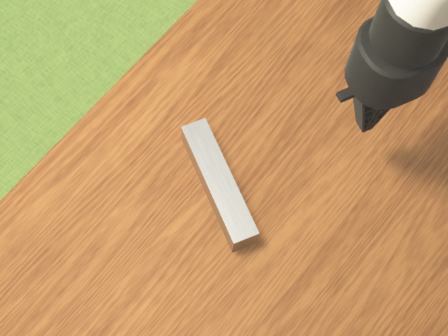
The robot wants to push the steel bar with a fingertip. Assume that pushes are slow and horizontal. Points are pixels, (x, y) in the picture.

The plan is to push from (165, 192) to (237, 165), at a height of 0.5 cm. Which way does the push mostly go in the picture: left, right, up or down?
right

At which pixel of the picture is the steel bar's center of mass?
(218, 184)

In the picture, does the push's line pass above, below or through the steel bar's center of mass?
Above it

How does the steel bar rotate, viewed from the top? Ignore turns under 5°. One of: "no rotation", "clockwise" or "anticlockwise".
clockwise
